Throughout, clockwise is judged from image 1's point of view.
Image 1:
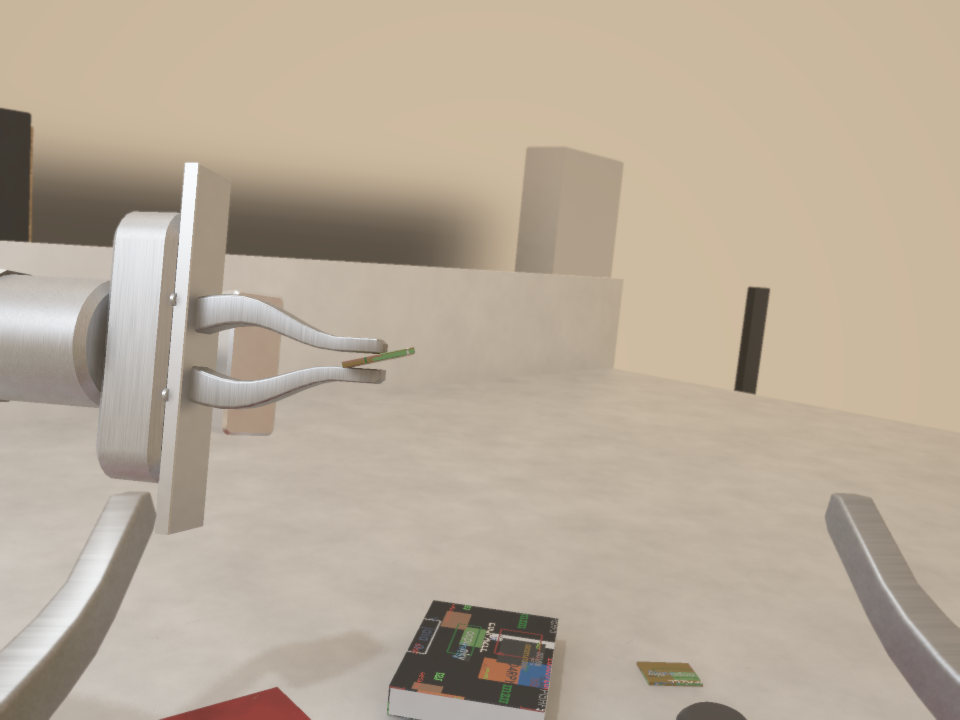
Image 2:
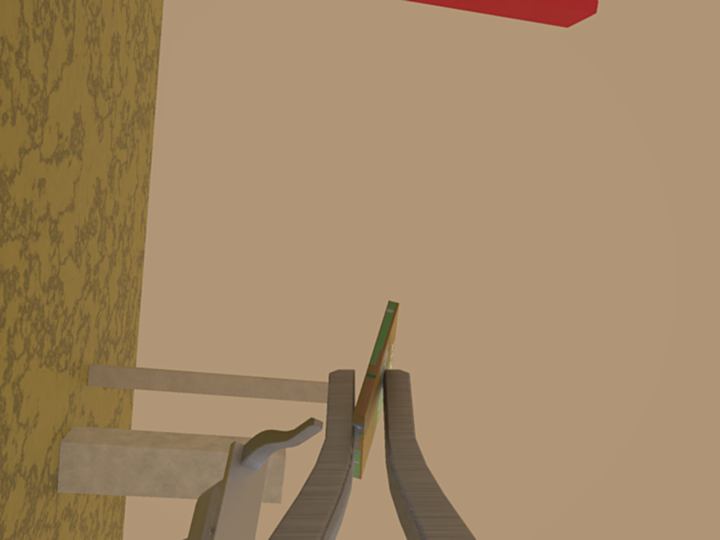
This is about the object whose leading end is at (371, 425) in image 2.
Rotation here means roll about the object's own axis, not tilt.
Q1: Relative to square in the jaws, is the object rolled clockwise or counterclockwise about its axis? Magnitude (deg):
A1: 15.9 degrees counterclockwise

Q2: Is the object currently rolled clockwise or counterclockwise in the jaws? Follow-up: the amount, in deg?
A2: 15.9 degrees counterclockwise
